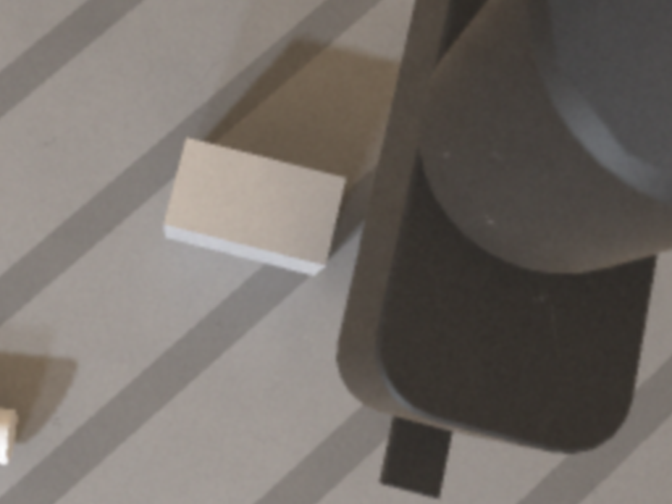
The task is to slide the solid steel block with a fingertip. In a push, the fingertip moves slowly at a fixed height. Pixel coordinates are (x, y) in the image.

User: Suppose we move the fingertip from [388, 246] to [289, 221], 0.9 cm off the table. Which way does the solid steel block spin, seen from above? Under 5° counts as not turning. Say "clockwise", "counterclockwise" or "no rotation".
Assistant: no rotation
